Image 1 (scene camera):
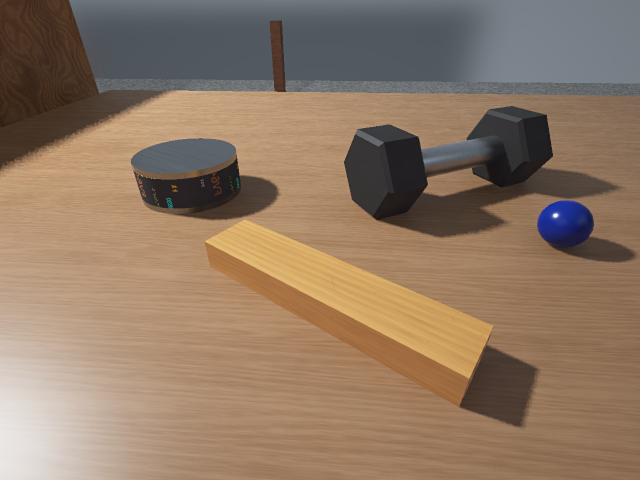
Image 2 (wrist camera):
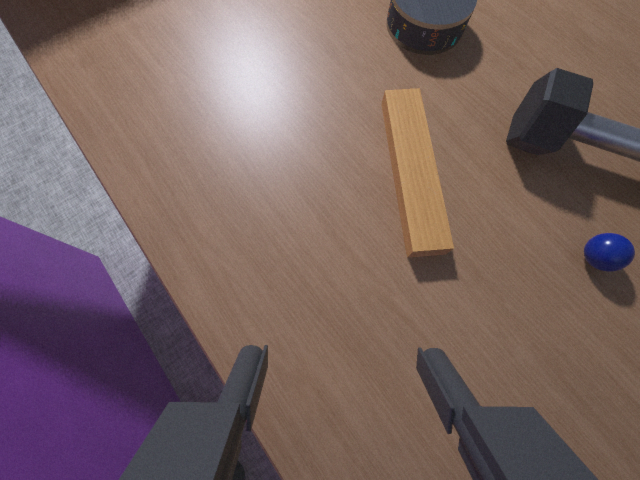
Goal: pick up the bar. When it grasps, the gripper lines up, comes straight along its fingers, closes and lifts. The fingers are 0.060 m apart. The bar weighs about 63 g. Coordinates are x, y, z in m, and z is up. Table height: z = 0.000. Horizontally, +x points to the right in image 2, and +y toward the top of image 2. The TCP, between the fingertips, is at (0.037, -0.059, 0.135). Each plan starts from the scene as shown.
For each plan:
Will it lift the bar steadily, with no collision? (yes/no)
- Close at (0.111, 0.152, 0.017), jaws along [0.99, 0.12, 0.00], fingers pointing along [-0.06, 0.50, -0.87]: yes
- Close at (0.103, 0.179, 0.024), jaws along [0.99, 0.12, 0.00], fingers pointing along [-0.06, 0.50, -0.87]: no
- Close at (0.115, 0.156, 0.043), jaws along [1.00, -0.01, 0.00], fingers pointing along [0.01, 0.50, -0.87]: no
